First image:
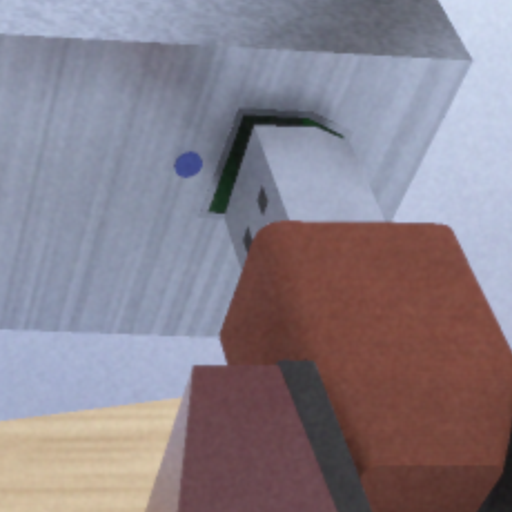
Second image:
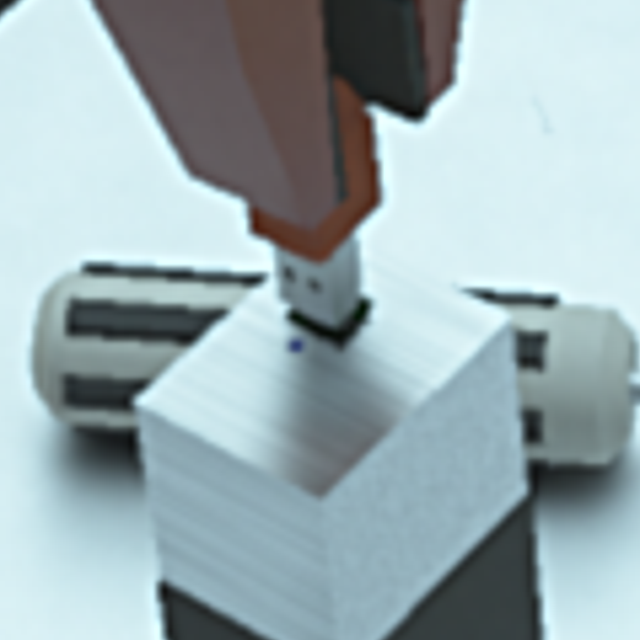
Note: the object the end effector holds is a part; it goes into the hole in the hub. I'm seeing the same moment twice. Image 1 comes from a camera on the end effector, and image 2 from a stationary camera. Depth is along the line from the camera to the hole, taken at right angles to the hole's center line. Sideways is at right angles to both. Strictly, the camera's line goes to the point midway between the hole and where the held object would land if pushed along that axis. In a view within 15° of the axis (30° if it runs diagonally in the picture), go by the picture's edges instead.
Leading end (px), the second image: [325, 296]
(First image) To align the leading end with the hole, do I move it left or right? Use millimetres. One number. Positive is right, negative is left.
-1
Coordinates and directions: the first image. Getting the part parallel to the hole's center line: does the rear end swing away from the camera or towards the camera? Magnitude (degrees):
0 degrees
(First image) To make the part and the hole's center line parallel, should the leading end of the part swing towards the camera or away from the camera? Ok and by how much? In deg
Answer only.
0 degrees
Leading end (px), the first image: [287, 171]
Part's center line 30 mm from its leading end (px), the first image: [409, 488]
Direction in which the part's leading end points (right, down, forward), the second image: [0.09, 0.84, 0.54]
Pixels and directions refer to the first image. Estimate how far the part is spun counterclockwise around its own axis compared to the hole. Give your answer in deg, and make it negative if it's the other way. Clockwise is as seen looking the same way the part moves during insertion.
2
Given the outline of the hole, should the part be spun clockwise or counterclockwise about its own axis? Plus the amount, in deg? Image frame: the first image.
Clockwise, 2 degrees
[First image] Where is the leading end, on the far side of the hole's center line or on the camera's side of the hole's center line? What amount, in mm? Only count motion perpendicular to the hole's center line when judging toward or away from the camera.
Camera's side, 1 mm
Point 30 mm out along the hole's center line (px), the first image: [393, 475]
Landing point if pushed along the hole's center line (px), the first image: [281, 157]
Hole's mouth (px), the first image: [276, 167]
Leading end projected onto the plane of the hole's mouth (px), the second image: [326, 307]
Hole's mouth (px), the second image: [333, 311]
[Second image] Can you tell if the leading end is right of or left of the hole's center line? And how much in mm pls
Left, 1 mm
